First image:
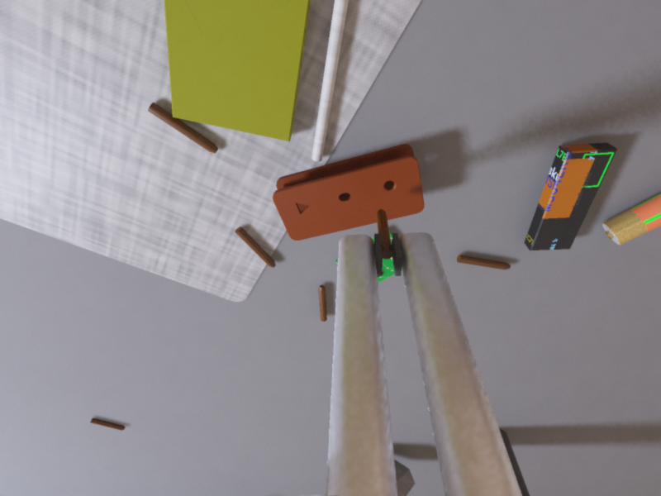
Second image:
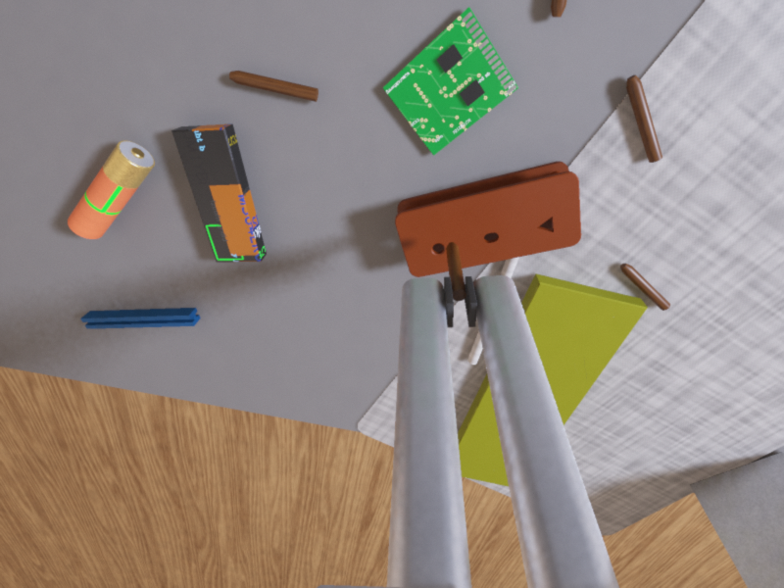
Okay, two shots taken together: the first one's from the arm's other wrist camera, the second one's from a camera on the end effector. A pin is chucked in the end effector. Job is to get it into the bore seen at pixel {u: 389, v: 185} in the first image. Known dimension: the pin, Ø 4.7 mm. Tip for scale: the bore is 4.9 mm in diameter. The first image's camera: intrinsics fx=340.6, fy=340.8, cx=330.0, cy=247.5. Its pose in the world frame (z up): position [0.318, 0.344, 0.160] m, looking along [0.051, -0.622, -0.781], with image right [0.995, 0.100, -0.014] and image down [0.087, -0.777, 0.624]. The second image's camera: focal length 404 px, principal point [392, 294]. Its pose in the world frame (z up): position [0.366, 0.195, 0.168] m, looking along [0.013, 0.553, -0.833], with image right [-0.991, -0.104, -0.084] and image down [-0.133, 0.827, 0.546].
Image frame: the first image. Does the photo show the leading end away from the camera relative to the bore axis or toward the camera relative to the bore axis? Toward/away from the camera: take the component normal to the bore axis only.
Away
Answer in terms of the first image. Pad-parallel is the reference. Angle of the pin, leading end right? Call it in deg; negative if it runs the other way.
0.0
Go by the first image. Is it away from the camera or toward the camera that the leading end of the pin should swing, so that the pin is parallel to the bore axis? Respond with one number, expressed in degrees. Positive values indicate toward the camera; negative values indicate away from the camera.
3.1
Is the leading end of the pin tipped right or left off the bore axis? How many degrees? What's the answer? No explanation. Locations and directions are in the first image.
Right, 1.2°
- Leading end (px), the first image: [380, 211]
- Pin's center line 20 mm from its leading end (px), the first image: [384, 235]
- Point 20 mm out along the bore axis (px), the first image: [395, 208]
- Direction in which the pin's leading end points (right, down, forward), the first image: [0.05, -0.59, 0.81]
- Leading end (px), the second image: [451, 245]
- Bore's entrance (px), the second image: [438, 249]
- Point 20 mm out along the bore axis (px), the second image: [438, 273]
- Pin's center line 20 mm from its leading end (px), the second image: [455, 273]
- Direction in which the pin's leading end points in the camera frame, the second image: [0.05, -0.59, 0.81]
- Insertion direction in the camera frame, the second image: [0.08, -0.55, 0.83]
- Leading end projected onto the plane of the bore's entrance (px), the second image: [450, 233]
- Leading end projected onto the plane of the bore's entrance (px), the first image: [378, 199]
